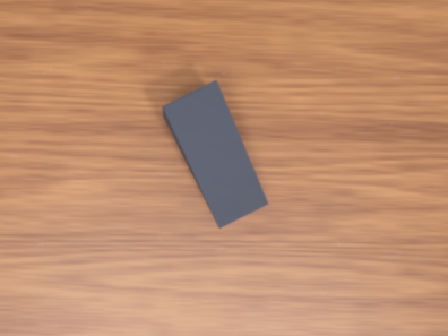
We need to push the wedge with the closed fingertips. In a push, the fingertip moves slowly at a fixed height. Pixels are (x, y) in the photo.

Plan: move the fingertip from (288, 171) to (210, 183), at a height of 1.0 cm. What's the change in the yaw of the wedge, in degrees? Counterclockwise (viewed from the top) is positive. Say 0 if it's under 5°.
-39
